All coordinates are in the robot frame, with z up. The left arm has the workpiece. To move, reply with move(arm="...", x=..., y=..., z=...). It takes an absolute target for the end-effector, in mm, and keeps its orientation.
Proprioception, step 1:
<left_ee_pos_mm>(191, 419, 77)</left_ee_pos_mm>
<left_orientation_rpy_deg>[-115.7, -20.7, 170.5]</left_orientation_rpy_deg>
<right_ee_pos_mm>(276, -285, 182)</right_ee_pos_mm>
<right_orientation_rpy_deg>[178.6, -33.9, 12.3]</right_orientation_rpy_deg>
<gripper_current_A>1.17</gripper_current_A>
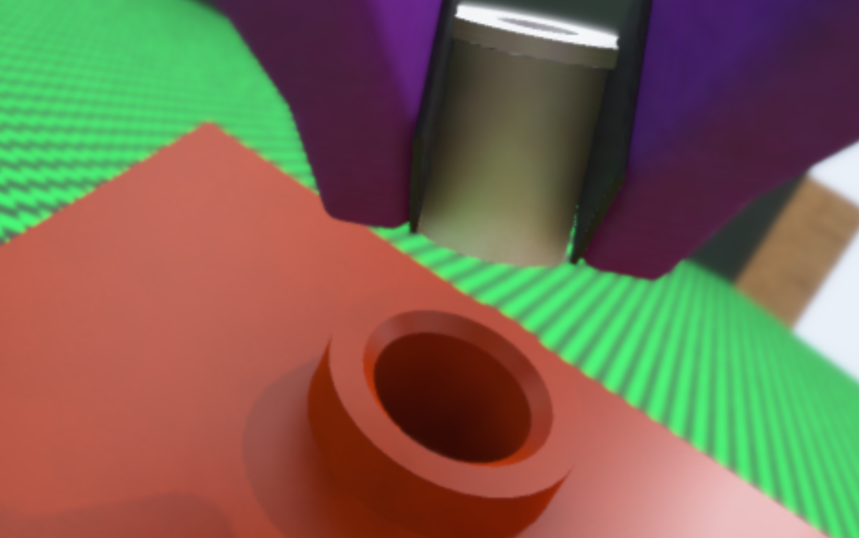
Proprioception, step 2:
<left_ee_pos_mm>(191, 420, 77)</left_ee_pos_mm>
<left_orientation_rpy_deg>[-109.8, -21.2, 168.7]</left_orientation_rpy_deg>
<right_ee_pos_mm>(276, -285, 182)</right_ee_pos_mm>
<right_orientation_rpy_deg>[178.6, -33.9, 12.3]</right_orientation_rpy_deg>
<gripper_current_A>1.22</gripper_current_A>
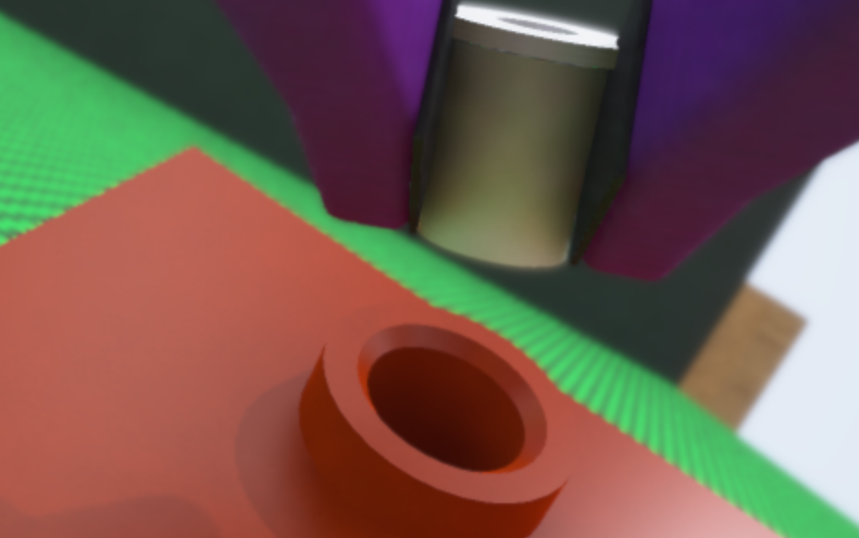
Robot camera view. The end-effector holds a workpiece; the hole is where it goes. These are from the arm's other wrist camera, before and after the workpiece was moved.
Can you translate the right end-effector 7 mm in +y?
move(arm="right", x=276, y=-278, z=182)
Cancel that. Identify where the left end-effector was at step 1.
(191, 419, 77)
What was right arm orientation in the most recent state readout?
[178.6, -33.9, 12.3]
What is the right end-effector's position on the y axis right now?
-285
